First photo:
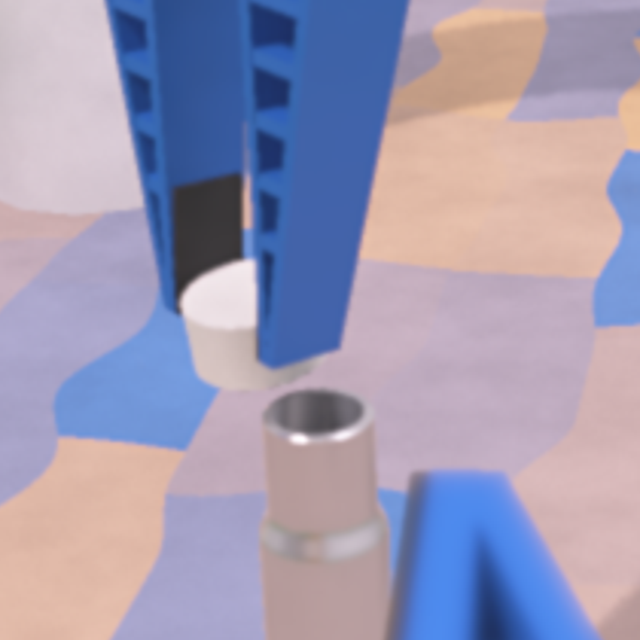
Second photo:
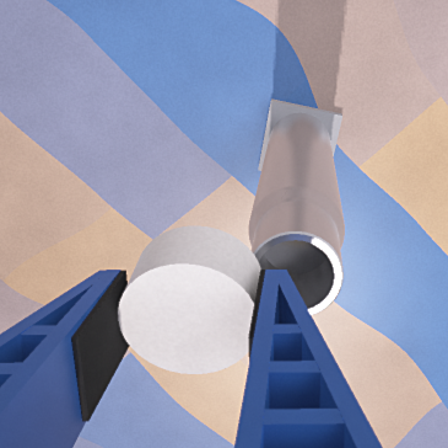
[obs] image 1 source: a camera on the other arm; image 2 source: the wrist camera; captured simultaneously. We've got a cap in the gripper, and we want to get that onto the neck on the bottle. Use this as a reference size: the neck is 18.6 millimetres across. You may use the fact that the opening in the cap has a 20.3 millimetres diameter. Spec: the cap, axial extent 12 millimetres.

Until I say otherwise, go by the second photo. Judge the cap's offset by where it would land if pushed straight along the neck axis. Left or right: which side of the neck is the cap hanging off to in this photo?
left

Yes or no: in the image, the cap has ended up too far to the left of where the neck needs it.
Yes

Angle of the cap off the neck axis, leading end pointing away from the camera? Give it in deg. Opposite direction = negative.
-8
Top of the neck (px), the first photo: [318, 412]
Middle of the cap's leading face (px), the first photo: [263, 354]
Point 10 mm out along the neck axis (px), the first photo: [315, 358]
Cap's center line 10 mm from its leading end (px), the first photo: [253, 304]
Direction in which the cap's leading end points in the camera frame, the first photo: [0.09, 0.87, 0.49]
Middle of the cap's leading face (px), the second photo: [200, 279]
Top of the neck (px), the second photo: [295, 276]
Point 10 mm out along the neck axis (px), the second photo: [294, 302]
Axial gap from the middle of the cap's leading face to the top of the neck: 3.7 mm
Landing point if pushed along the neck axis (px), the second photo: [203, 270]
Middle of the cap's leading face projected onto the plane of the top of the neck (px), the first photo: [264, 374]
